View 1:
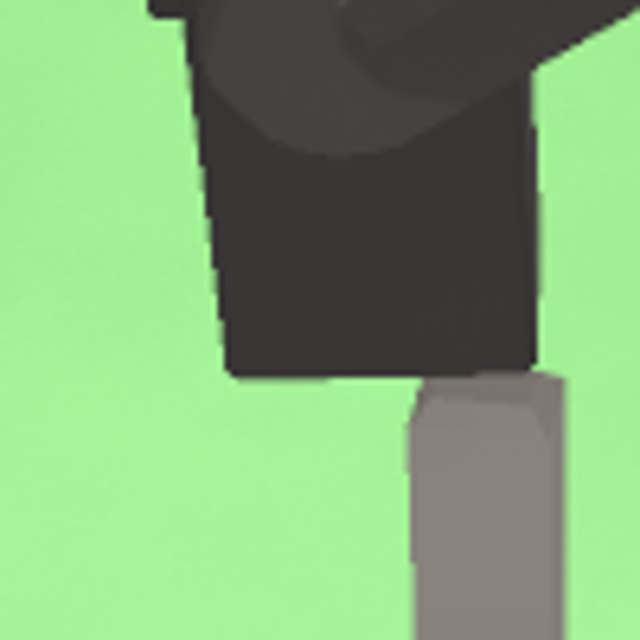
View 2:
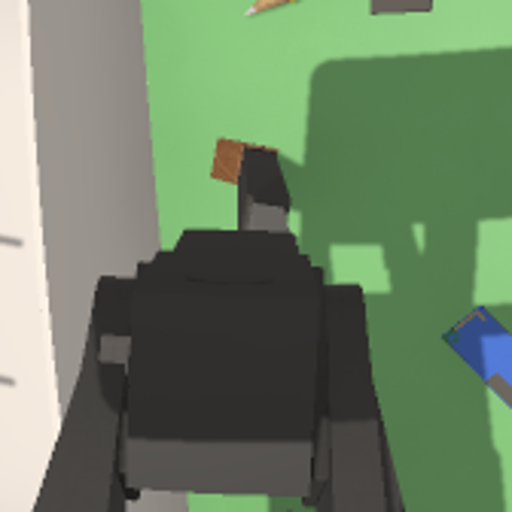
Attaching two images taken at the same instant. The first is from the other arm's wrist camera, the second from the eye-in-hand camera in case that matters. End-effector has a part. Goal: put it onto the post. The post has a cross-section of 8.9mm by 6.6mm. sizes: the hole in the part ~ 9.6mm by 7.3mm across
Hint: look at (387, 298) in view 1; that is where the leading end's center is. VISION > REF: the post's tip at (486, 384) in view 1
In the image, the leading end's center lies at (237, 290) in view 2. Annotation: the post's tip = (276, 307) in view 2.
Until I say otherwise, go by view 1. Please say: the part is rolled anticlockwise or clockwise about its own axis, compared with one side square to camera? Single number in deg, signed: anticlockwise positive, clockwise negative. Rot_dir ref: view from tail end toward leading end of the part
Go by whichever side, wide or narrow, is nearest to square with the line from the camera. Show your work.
Across its leading end, its midline runs from (235, 301) to (539, 295)
Square to the camera, that would run from (235, 311) to (538, 286)
So it's rolled about 6° clockwise
Final answer: -6
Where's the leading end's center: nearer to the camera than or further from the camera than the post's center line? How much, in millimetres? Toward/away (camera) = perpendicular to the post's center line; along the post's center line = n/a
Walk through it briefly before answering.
View 1: leading end at (387, 298), post at (486, 384)
View 2: leading end at (237, 290), post at (276, 307)
Let g be the gap along the axis, d the offset away from view 1's camera, and s the offset to the right in view 1
s ≈ -5.8 mm
In view 1 it looks 5.1 mm out along the axis: 0.8 g + 0.6 d + 0.01 s = 5.1
In view 2 it looks -4.9 mm across the axis (right is positive): 0.99 d - 0.11 s = -4.9
Solving: g = 10.6 mm, d = -5.6 mm
Final answer: nearer, 5.6 mm
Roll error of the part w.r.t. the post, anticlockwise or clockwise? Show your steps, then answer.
Across its leading end, its midline runs from (235, 301) to (539, 295)
Matched to the post, that would run from (239, 288) to (537, 308)
So it's rolled about 8° anticlockwise
Final answer: anticlockwise
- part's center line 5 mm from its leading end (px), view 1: (381, 229)
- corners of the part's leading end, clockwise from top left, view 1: (246, 224), (541, 217), (537, 377), (224, 384)
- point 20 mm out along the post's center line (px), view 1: (481, 110)
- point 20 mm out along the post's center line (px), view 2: (281, 347)
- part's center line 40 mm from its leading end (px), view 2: (224, 377)
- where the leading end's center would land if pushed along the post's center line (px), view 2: (237, 272)
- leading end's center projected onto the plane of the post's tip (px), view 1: (393, 442)
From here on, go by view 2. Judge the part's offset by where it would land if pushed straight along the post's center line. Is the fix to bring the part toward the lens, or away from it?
Away from the lens, 6.0 mm.
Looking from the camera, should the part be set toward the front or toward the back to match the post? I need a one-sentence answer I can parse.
It should be set toward the back.
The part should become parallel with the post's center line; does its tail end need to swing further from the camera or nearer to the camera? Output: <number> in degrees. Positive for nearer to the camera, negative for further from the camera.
-2
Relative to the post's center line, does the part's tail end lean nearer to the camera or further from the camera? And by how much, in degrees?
nearer, 2 degrees
